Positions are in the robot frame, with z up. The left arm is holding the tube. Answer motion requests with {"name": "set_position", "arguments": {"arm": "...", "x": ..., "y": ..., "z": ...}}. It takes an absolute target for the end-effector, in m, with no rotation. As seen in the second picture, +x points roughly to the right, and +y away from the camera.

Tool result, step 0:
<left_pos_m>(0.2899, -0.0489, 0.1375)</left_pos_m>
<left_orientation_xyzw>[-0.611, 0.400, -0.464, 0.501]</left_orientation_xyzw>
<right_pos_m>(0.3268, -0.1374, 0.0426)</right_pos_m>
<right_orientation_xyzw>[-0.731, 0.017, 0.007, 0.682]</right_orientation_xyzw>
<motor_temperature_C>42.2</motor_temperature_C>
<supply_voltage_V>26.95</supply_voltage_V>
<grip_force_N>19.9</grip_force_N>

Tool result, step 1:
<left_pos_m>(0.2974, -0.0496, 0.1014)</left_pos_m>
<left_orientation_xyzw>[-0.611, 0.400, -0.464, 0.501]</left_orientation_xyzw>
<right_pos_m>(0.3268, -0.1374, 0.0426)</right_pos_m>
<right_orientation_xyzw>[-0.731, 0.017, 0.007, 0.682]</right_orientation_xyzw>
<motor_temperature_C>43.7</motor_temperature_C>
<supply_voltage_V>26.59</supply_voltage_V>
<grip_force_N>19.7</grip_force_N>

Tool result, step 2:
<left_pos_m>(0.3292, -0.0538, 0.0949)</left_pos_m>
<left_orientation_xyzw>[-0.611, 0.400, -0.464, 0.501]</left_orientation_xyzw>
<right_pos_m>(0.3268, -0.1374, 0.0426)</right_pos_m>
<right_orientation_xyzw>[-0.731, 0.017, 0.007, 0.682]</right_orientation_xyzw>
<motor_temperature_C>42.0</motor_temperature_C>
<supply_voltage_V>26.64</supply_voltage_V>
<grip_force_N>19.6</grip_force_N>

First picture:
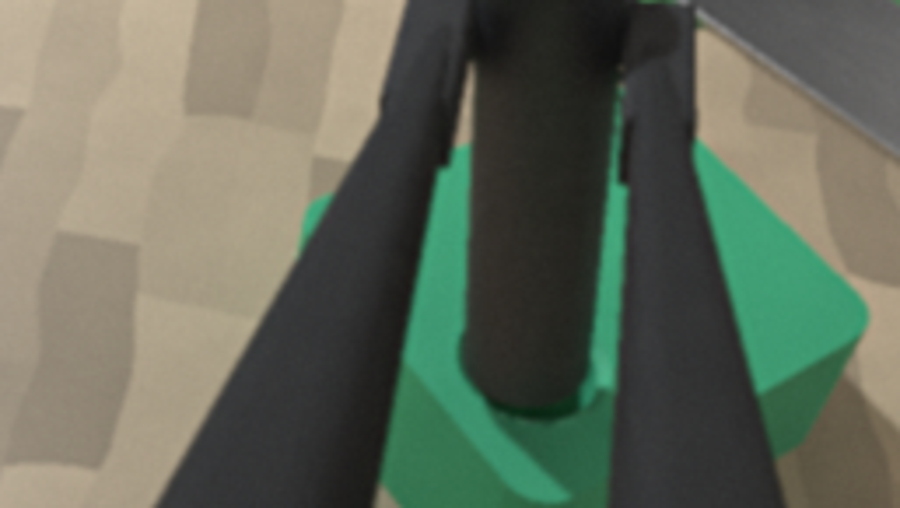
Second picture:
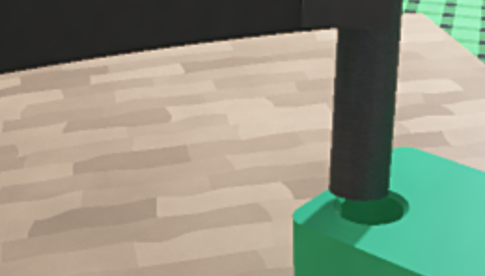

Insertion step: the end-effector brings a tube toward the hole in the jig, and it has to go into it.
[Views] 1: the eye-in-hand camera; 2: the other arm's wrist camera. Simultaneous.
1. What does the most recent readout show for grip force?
19.6 N

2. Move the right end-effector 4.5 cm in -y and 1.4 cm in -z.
{"name": "set_position", "arguments": {"arm": "right", "x": 0.3268, "y": -0.1824, "z": 0.0286}}

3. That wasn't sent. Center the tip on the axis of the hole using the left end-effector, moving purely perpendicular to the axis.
{"name": "set_position", "arguments": {"arm": "left", "x": 0.3335, "y": -0.0545, "z": 0.0949}}
